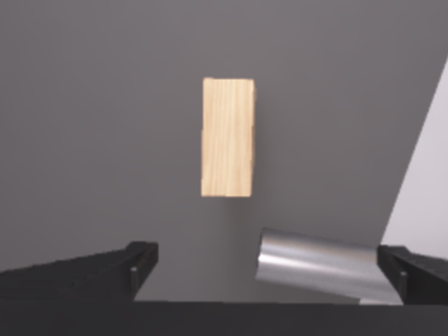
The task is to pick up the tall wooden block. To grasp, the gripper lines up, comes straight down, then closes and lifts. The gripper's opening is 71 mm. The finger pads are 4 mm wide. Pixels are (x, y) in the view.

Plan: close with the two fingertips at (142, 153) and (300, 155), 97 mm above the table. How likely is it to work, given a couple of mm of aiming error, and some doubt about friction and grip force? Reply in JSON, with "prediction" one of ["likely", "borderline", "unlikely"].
{"prediction": "borderline"}
